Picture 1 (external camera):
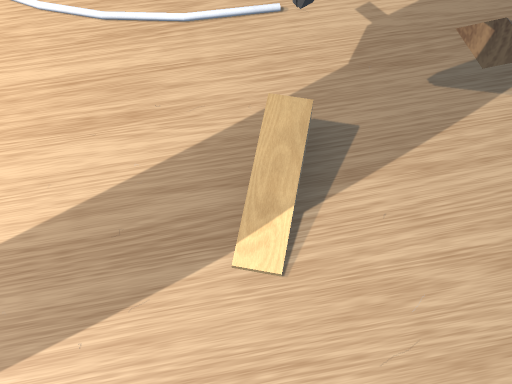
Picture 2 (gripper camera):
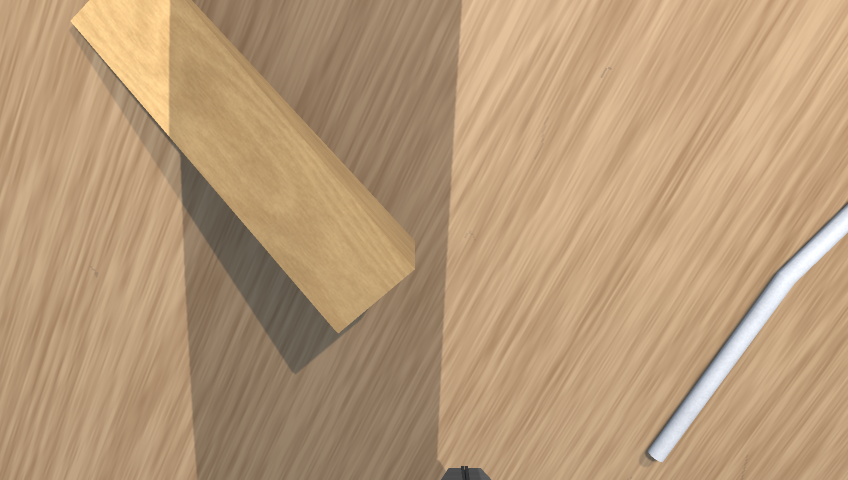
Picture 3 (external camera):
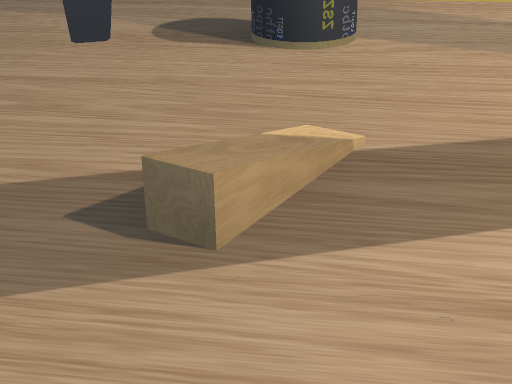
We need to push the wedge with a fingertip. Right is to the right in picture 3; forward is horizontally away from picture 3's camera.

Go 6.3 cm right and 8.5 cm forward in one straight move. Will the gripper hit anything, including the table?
No
